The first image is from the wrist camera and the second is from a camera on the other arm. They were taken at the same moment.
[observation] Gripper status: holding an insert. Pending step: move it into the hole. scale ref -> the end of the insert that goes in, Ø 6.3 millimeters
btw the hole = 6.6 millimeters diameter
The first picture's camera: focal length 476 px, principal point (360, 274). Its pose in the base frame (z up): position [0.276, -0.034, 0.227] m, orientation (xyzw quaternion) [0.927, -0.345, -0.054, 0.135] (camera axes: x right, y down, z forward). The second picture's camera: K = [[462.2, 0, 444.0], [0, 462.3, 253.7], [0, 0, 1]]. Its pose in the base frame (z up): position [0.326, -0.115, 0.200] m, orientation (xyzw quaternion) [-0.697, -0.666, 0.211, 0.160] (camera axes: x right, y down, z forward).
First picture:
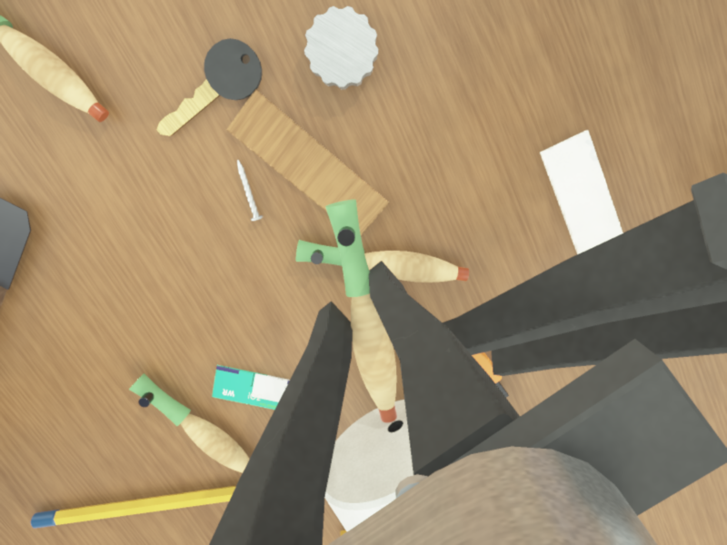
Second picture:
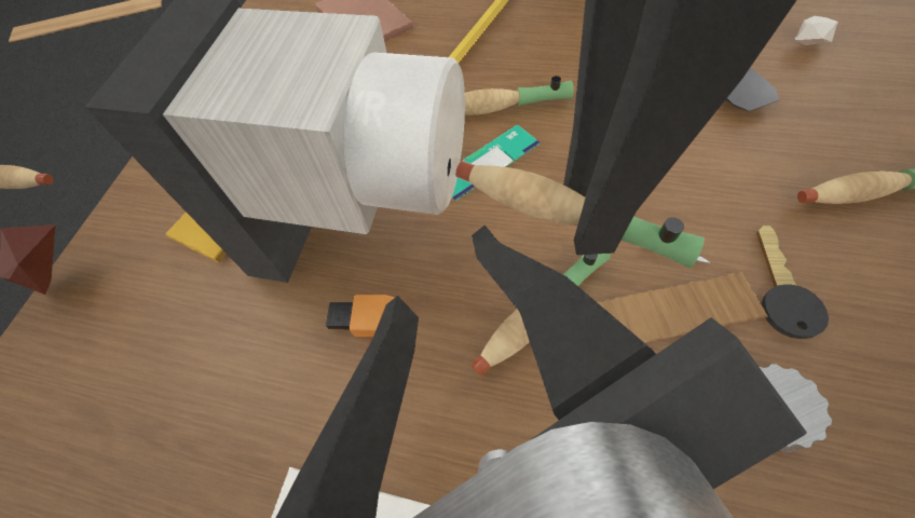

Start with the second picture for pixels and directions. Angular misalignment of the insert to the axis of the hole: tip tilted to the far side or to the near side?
far side

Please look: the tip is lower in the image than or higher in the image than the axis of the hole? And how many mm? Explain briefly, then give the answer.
Tip at (459, 169), hole at (449, 167)
Gap along the axis ≈ 3.5 mm
Pushed straight in, it lands at (449, 167)
Its miss has a component of 0.5 px toward the bottom of the picture
Scale that way ≈ 2.83 px/mm
Offset = 0.5 / 2.83 = 0.2 mm
Final answer: lower, 0.2 mm

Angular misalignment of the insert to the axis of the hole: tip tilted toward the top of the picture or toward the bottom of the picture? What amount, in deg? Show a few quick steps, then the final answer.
Tip at (459, 169)
50 mm back along its center line: (595, 217)
If it were straight, that would be at (602, 185)
The difference has a component of 31.6 px toward the bottom of the picture
At about 3.02 px/mm, that's 31.6 / 3.02 = 10.5 mm
Its tail end leans asin(10.5 / 50) = 12° that way, so its tip points toward the top of the picture
Final answer: up, 12°

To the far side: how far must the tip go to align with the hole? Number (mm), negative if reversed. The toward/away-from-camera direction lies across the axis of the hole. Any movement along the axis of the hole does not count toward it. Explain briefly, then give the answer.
The second picture: tip at (459, 169), hole at (449, 167)
The first picture: tip at (389, 417), hole at (395, 426)
Let g be the gap along the axis, d the offset away from the second picture's camera, and s the offset downward in the second picture
s ≈ 0.2 mm
In the second picture it looks 3.7 mm out along the axis: 0.98 g + 0.19 d = 3.7
In the first picture it looks -0.5 mm across the axis (right is positive): -0.44 d + 0.9 s = -0.5
Solving: g = 3.5 mm, d = 1.5 mm
Final answer: -1.5
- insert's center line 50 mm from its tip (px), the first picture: (361, 293)
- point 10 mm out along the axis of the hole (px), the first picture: (383, 405)
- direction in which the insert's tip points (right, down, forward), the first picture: [0.21, 0.94, 0.27]
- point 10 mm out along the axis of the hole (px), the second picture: (476, 170)
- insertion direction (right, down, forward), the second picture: [-0.97, -0.14, 0.18]
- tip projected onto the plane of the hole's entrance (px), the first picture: (393, 425)
